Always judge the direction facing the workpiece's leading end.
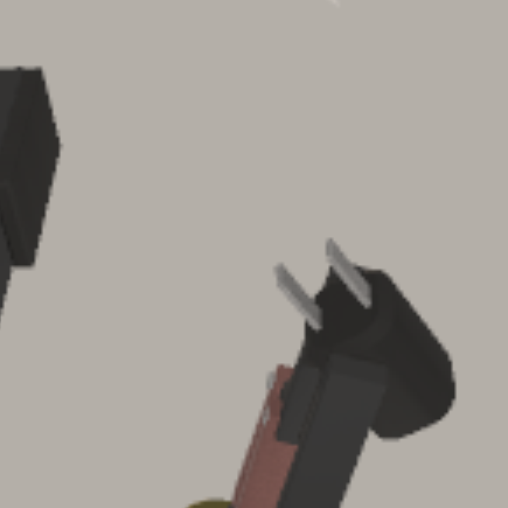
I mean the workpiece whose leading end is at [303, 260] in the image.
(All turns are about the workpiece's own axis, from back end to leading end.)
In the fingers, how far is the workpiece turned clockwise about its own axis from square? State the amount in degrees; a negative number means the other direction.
1
